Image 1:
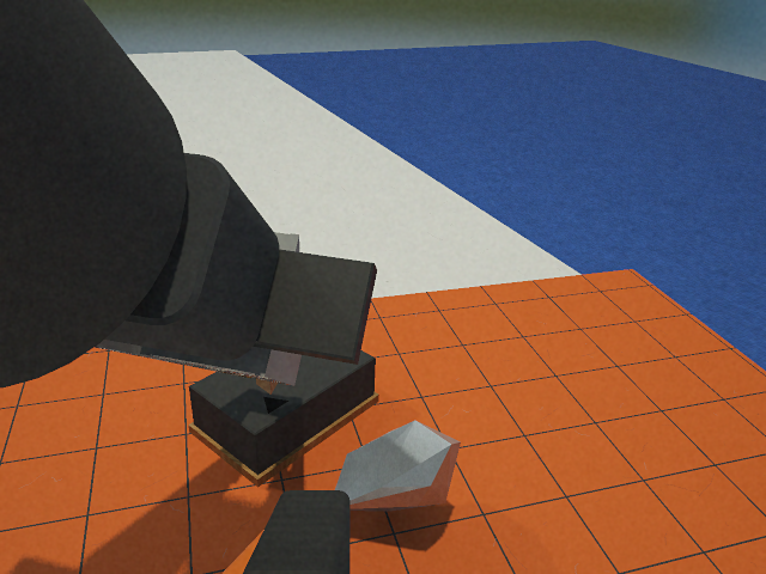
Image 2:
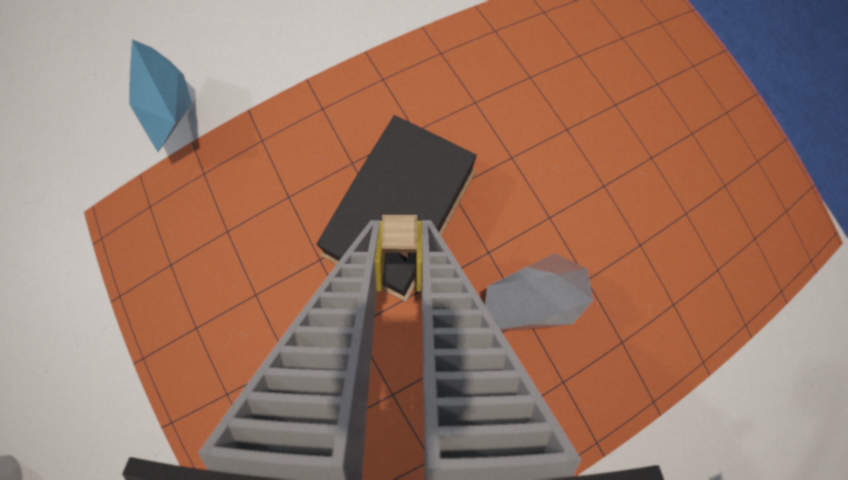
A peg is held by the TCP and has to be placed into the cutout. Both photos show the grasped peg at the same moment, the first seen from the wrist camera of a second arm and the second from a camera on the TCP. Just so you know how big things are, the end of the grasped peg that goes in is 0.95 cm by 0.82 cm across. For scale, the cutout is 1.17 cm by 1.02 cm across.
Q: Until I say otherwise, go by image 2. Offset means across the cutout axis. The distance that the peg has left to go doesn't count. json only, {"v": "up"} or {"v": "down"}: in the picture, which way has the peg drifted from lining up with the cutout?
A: {"v": "down"}
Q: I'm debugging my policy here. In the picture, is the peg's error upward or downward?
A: Downward
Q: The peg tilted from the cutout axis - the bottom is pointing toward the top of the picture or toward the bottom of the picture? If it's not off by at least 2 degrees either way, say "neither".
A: neither
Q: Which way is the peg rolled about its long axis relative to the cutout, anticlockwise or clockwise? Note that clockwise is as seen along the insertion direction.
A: anticlockwise
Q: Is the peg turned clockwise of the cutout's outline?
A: No.
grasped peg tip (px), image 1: (268, 386)
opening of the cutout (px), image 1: (273, 403)
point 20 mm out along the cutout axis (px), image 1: (271, 365)
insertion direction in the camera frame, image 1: [-0.04, 0.87, 0.49]
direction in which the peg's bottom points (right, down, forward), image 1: [-0.04, 0.87, 0.49]
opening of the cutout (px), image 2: (404, 247)
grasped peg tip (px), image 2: (401, 246)
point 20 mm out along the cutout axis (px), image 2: (403, 237)
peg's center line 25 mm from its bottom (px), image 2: (399, 232)
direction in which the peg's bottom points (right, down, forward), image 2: [-0.02, 0.22, 0.98]
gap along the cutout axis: 10.3 mm
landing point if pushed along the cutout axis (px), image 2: (402, 251)
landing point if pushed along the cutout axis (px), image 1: (269, 405)
